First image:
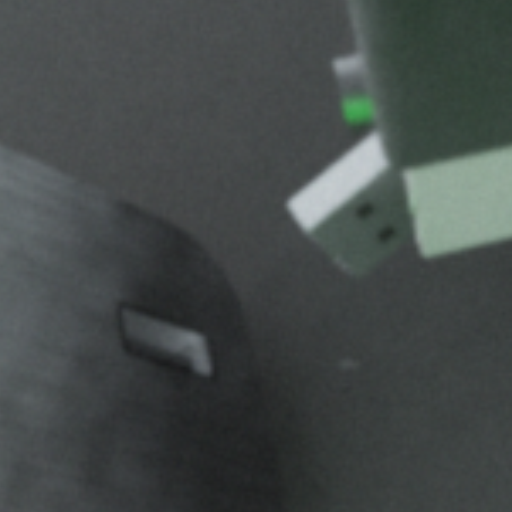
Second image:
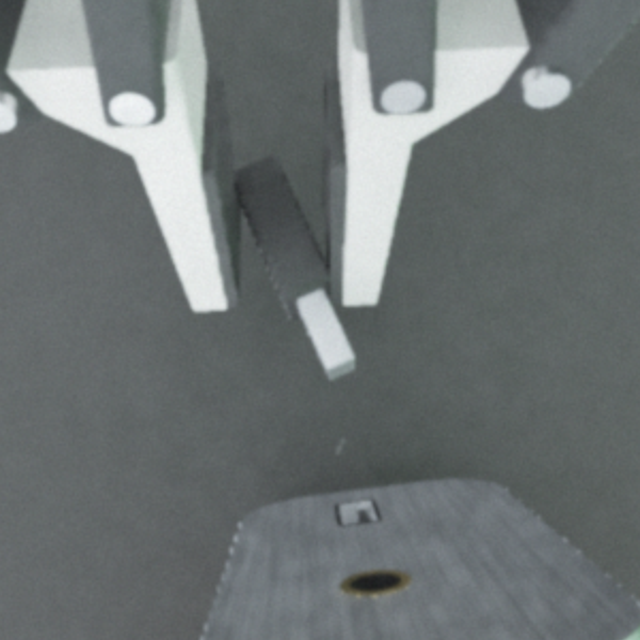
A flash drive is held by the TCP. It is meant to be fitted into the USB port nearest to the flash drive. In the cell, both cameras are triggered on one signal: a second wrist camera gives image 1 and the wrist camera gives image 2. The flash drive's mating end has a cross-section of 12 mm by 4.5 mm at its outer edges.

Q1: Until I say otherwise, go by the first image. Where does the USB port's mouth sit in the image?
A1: [167, 342]

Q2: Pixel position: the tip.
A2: [322, 243]

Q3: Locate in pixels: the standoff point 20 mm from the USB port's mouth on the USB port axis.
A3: [306, 247]

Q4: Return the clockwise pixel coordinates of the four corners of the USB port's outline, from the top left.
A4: [120, 307], [203, 337], [211, 376], [127, 348]

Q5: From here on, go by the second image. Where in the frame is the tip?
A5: [341, 369]

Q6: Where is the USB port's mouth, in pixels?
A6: [357, 512]

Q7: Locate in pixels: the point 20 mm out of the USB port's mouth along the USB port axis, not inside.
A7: [338, 382]

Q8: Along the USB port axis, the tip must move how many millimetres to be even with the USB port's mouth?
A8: 22.0 mm

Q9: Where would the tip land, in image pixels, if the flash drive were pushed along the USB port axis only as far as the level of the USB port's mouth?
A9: [361, 511]

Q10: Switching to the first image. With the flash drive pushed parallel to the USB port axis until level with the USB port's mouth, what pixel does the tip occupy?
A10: [168, 348]

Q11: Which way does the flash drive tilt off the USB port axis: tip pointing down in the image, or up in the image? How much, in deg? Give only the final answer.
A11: 5° down

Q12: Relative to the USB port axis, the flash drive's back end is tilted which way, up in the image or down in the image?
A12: Up

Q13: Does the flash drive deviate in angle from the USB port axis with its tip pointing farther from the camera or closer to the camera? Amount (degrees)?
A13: 19° closer

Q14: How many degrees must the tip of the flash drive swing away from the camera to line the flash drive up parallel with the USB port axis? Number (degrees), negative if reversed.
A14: 19

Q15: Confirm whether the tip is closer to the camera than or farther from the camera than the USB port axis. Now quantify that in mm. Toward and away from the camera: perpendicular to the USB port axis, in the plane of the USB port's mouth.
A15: 0.5 mm closer

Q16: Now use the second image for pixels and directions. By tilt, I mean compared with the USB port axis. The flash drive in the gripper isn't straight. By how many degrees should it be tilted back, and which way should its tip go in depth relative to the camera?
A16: 12°, tip away from the camera

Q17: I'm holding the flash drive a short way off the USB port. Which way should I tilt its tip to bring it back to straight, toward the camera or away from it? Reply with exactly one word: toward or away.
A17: away
